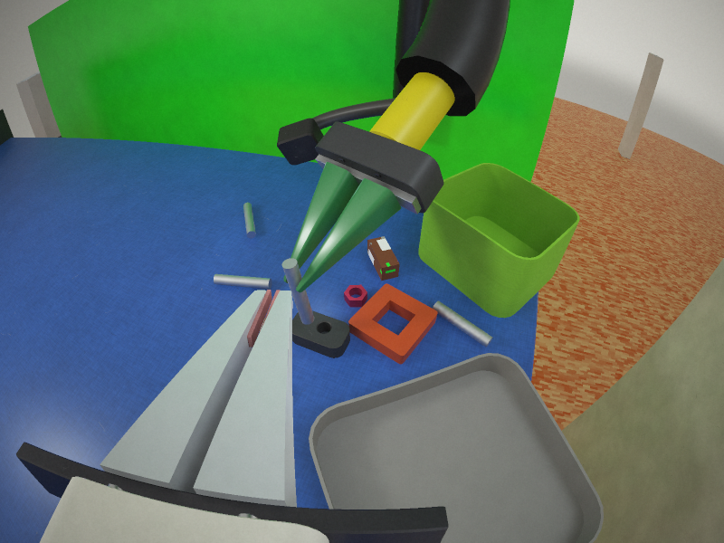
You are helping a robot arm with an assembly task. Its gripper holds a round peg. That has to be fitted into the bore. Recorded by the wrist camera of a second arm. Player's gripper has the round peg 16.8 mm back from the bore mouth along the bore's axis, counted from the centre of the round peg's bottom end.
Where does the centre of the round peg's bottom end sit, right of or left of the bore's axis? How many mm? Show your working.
Tip at (307, 319), bore at (324, 327)
Gap along the axis ≈ 16.8 mm
Pushed straight in, it lands at (310, 331)
Its miss has a component of 14.3 px left
Scale that way ≈ 1.18 px/mm
Offset = 14.3 / 1.18 = 12.1 mm
Answer: left, 12.1 mm

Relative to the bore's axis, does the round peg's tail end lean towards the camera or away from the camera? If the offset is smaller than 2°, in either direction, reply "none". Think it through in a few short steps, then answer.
If it were straight, the round peg would be seen about 37° from end-on
It's seen about 41° from end-on
Its tail end leans 41 - 37 = 4° away from the camera, so its tip points towards the camera
Answer: away

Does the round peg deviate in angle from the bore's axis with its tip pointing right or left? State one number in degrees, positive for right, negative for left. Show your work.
Tip at (307, 319)
50 mm back along its center line: (293, 275)
If it were straight, that would be at (299, 276)
The difference has a component of 6.5 px left
At about 1.41 px/mm, that's 6.5 / 1.41 = 4.6 mm
Its tail end leans asin(4.6 / 50) = 5° that way, so its tip points right
Answer: 5

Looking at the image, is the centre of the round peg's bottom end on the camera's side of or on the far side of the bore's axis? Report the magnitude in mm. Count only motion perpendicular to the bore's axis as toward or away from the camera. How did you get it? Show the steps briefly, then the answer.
Tip at (307, 319), bore at (324, 327)
Gap along the axis ≈ 16.8 mm
Pushed straight in, it lands at (310, 331)
Its miss has a component of 1.7 px towards the camera
Scale that way ≈ 0.96 px/mm
Offset = 1.7 / 0.96 = 1.8 mm
Answer: camera's side, 1.8 mm

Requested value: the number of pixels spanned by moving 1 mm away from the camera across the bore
1.0

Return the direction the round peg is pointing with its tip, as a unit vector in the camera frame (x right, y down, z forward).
[0.09, 0.71, 0.69]
